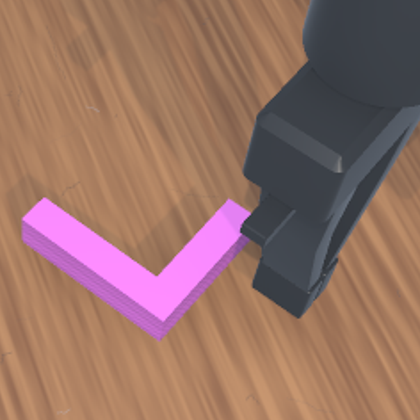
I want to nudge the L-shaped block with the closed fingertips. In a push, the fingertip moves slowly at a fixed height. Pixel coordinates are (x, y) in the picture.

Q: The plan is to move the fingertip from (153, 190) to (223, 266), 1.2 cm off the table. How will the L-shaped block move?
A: It slides, and turns clockwise by about 30° (seen from above).
